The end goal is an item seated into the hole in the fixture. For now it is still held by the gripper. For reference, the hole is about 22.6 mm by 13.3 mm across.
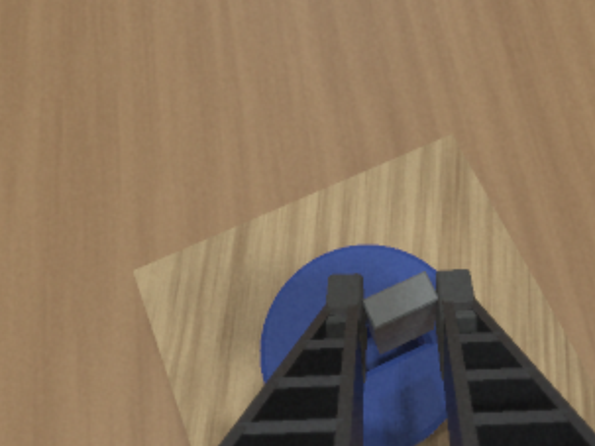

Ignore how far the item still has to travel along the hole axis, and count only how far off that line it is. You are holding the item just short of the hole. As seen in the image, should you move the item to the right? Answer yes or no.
No
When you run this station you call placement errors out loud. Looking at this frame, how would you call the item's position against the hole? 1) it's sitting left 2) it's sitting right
2
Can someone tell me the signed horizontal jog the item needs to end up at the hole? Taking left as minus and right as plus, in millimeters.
-5 mm
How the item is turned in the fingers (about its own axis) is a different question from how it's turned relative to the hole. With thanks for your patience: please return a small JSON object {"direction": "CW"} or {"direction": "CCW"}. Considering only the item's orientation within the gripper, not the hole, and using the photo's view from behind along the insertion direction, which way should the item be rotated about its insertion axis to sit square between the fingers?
{"direction": "CW"}
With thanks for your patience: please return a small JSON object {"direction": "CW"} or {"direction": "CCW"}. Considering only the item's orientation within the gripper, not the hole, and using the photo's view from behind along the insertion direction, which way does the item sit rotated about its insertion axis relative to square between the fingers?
{"direction": "CCW"}
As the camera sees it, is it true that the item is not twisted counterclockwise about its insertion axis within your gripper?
No
